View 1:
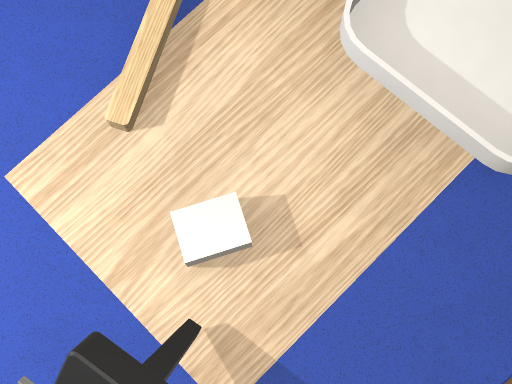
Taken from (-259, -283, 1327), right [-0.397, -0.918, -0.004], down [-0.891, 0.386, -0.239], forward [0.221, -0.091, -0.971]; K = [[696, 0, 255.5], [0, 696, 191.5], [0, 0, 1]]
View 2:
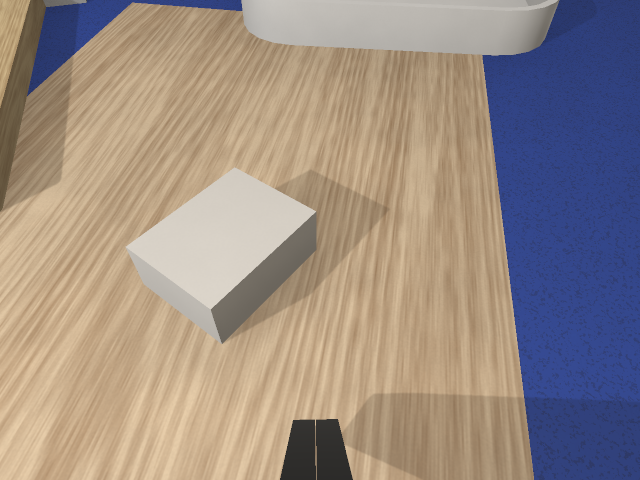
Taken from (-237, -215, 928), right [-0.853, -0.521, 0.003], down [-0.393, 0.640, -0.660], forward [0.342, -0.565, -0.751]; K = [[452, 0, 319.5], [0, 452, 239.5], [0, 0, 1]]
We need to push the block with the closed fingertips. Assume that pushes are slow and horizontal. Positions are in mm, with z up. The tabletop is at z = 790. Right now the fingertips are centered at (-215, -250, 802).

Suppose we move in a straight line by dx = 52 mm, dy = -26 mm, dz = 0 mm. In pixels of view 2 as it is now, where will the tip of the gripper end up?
(225, 285)

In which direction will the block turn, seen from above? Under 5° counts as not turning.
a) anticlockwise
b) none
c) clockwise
c

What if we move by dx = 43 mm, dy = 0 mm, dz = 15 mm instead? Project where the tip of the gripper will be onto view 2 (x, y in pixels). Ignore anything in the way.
(183, 333)
